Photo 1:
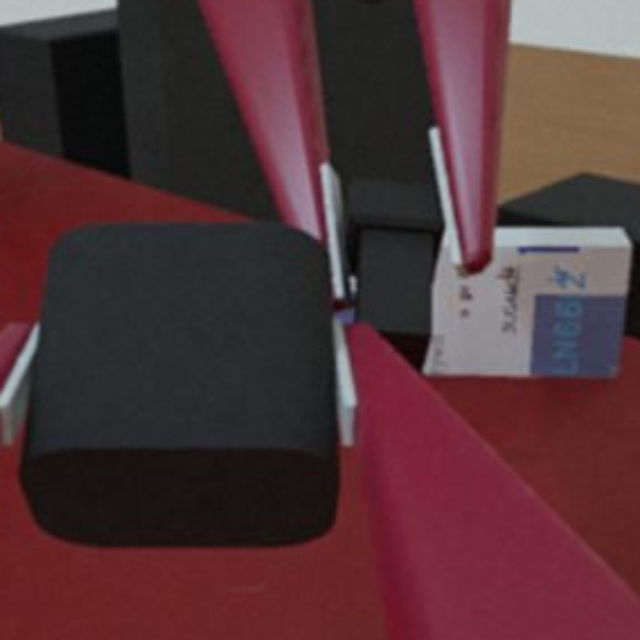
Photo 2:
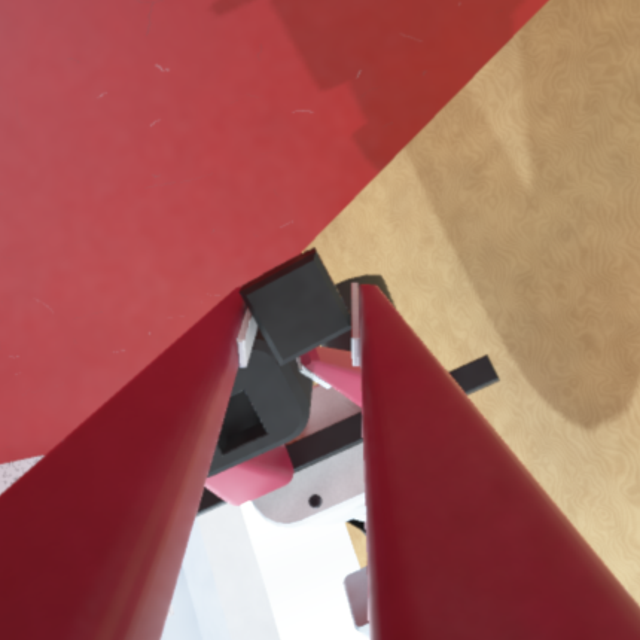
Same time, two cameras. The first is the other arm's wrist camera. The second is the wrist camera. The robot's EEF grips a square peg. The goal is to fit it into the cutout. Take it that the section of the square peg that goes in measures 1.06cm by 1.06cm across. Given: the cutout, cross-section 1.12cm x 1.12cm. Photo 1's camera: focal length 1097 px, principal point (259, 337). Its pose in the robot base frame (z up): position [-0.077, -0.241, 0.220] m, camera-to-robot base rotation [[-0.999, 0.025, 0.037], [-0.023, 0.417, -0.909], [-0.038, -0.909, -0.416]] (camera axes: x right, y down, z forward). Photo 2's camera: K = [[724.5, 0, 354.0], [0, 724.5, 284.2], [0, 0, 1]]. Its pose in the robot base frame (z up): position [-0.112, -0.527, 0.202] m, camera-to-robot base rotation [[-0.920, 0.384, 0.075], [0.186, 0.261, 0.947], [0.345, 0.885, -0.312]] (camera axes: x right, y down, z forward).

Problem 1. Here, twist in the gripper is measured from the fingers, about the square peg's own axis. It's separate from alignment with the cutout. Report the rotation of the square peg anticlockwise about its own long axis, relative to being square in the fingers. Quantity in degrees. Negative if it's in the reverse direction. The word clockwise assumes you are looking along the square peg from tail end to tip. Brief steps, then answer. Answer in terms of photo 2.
Across its tip, its midline runs from (275, 295) to (320, 271)
Square in the fingers, that would run from (272, 284) to (322, 283)
So it's rolled about 27° anticlockwise
=> +27
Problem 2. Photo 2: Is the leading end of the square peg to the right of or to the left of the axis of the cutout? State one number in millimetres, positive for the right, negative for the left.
+4.2
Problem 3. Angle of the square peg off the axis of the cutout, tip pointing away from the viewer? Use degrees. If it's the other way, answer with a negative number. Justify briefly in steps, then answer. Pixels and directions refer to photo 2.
If it were straight, the square peg would be seen about 14° from end-on
It's seen about 9° from end-on
Its tail end leans 14 - 9 = 5° toward the viewer, so its tip points away from the viewer
=> +5
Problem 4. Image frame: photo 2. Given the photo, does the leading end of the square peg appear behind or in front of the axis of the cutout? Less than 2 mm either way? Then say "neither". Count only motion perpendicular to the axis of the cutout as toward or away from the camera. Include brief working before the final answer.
Photo 2: tip at (297, 283), cutout at (232, 423)
Photo 1: tip at (390, 353), cutout at (199, 263)
Let g be the gap along the axis, d the offset away from photo 2's camera, and s the offset to the right in photo 2
s ≈ 4.2 mm
In photo 2 it looks -31.0 mm out along the axis: 0.43 g + 0.9 d - 0.03 s = -31.0
In photo 1 it looks -11.8 mm out along the axis: 0.79 g + 0.42 d + 0.46 s = -11.8
Solving: g = 1.1 mm, d = -34.9 mm
=> in front
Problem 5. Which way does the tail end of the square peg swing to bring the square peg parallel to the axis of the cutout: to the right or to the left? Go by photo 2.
left
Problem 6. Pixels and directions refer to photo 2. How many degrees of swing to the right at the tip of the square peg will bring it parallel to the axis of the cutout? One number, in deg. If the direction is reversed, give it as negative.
+2
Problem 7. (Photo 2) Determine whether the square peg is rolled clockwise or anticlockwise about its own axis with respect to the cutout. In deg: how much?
anticlockwise, 2°
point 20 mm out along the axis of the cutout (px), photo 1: (203, 150)
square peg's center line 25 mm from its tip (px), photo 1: (393, 225)
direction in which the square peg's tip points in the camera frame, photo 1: [-0.09, 0.80, -0.59]
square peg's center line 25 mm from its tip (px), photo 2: (298, 307)
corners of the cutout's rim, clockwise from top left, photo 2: (198, 412), (243, 391), (267, 433), (222, 454)
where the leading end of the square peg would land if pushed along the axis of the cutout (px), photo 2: (297, 282)
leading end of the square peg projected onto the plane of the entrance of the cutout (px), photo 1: (391, 357)
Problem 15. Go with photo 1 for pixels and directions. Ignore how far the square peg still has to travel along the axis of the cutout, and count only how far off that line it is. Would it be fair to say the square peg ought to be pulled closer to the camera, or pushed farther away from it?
pulled
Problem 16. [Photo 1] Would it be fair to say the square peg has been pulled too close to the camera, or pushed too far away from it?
pushed
